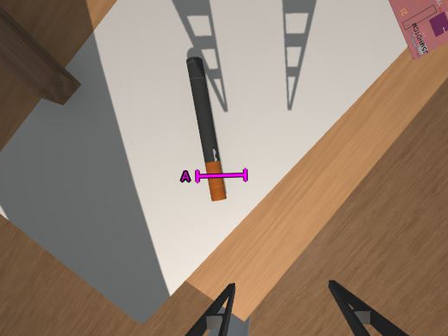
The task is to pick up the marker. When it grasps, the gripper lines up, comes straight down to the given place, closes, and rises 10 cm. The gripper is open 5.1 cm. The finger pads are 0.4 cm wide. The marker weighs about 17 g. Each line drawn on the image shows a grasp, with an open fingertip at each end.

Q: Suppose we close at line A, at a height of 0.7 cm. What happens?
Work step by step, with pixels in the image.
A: Open fingertips: (197, 176) and (245, 174)
Way in: clear.
The fingers overlap it by 0.9 cm from their tips.
Width at the pads: 1.7 cm
Once gripped, the pads press on it about 10° from head-on.
Weight: about 17 g
Center of mass: (207, 133), 4.4 cm horizontally from the middle of where it's gripped
The pads can hold that.
Answer: It's held firmly, and lifts cleanly.
